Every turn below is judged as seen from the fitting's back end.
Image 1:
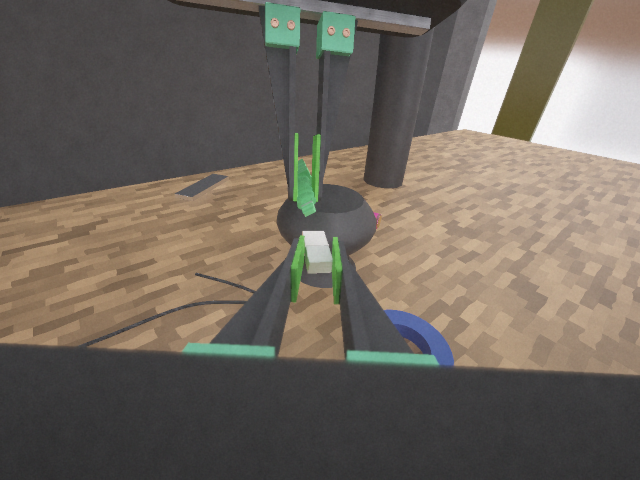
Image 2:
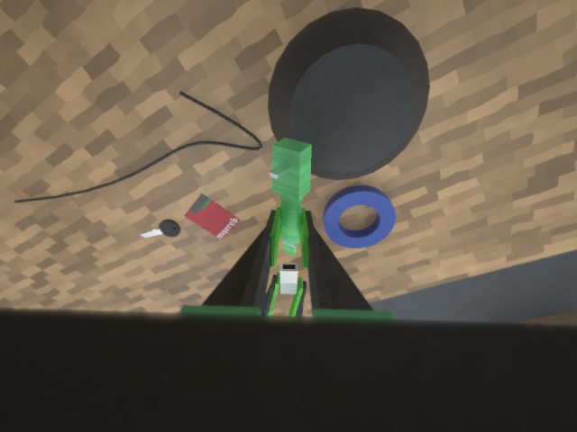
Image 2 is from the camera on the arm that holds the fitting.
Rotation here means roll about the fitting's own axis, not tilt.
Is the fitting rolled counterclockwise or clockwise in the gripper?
clockwise
